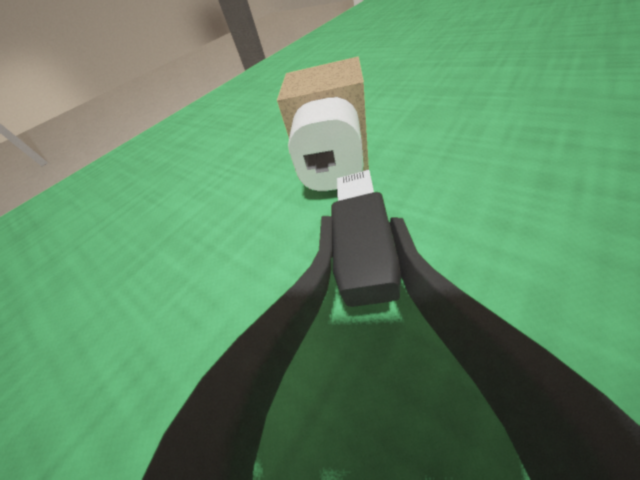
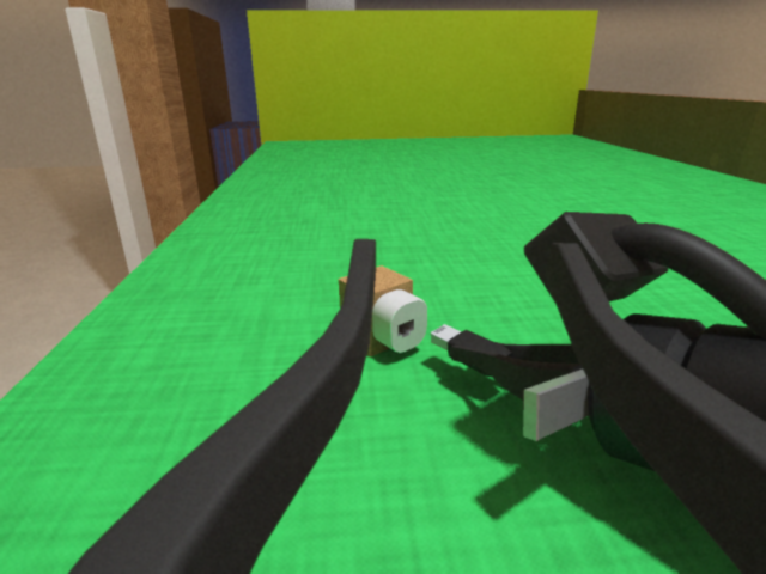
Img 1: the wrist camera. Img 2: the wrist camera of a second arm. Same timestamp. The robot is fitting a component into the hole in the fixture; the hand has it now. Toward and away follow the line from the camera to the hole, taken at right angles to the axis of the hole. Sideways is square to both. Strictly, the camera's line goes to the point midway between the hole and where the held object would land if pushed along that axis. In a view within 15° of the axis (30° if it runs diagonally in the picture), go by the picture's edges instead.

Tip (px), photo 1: (354, 181)
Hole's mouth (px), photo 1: (319, 160)
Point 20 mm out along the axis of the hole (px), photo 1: (317, 193)
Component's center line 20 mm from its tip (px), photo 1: (359, 219)
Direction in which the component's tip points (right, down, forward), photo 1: [0.01, -0.76, 0.65]
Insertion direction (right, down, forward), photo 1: [0.03, -0.78, 0.63]
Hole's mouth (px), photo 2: (406, 327)
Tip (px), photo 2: (437, 333)
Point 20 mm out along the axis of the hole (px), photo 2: (430, 341)
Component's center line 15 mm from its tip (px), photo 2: (457, 342)
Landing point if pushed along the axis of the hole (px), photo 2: (422, 325)
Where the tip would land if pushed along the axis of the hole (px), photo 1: (353, 161)
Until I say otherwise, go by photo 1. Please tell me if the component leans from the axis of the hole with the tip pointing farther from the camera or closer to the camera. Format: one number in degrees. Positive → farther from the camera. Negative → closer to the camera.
+2
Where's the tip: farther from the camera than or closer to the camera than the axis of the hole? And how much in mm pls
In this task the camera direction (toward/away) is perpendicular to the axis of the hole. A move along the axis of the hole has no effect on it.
1.0 mm farther
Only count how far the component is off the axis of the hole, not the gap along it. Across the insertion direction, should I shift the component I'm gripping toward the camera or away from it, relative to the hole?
I should shift it toward the camera.
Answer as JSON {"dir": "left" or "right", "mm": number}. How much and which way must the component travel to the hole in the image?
{"dir": "left", "mm": 13.3}
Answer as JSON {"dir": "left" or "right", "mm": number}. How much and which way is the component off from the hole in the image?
{"dir": "right", "mm": 13.3}
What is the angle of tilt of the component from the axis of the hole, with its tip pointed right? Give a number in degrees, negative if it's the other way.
-1
